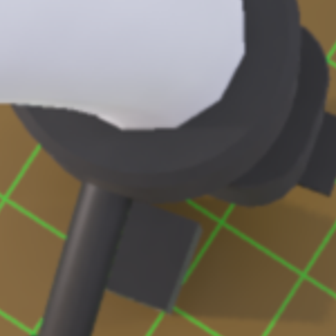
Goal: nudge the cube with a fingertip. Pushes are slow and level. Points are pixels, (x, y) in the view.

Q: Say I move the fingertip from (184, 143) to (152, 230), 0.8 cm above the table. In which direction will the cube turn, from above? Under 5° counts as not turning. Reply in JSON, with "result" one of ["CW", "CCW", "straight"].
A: {"result": "straight"}
